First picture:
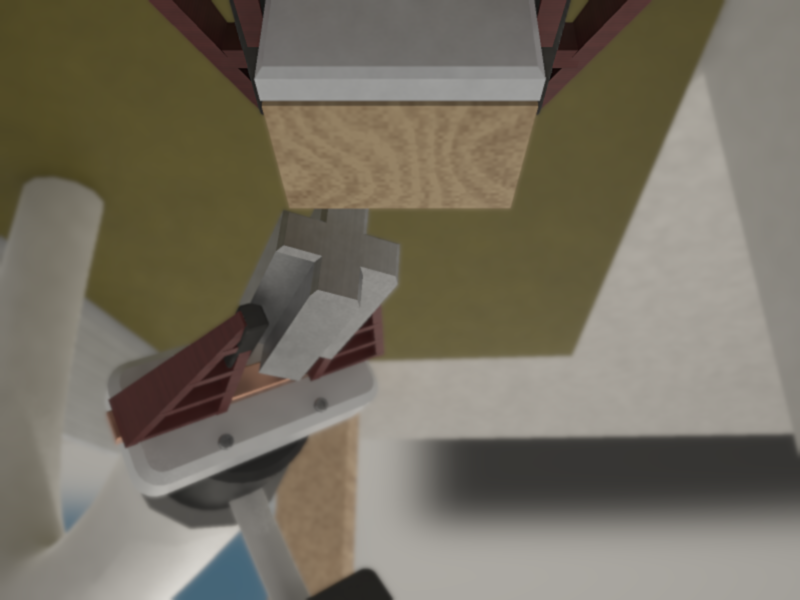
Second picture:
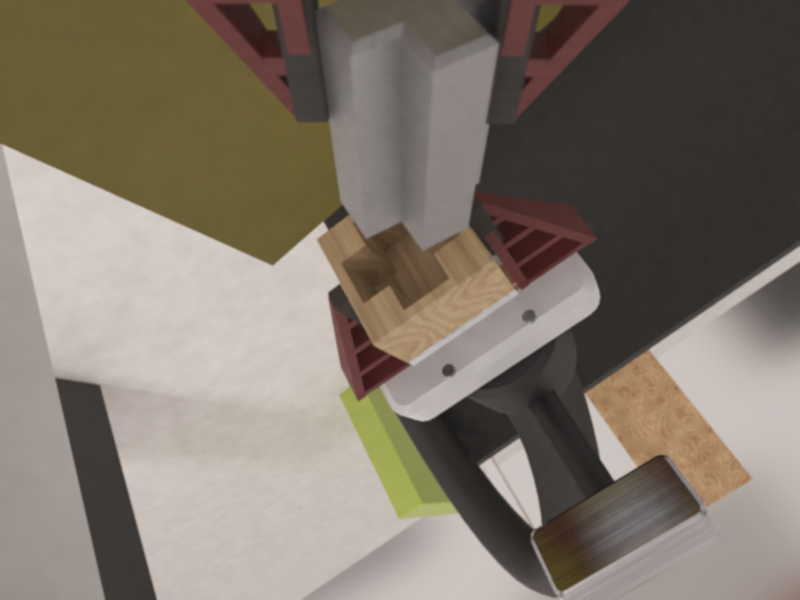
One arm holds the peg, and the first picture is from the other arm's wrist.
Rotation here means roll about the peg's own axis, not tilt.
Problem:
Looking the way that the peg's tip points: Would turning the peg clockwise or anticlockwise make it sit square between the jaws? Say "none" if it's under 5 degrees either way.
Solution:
Clockwise
